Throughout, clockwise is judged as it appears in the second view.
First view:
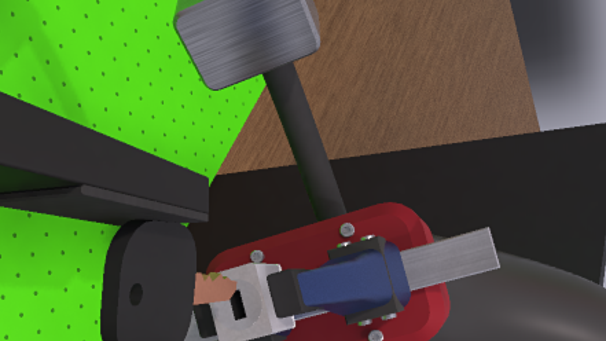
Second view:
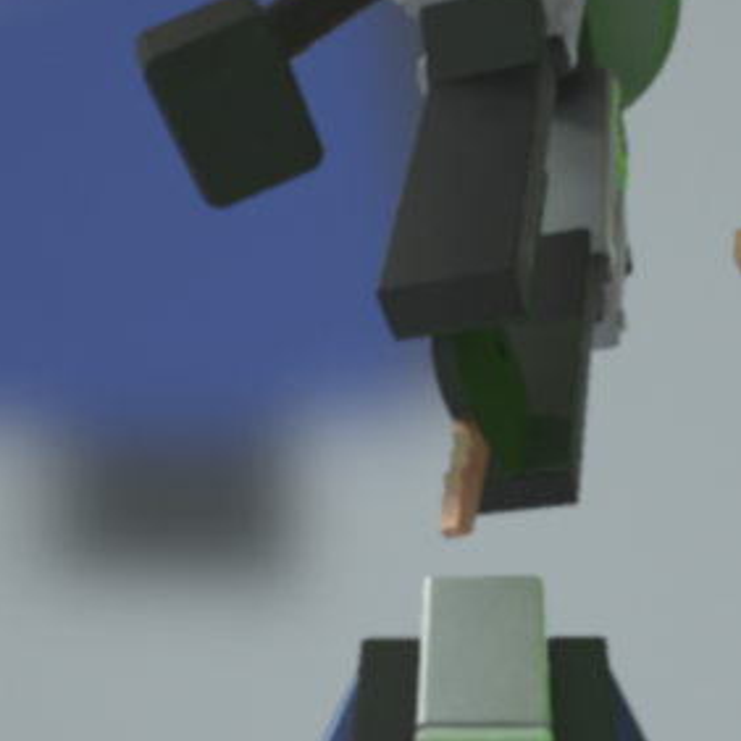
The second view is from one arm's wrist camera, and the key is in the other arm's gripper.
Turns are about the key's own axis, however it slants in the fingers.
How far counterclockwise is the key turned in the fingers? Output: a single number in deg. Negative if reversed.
8.2

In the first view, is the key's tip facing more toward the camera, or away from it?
Away

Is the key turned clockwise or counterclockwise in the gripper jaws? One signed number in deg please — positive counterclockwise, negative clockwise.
8.2
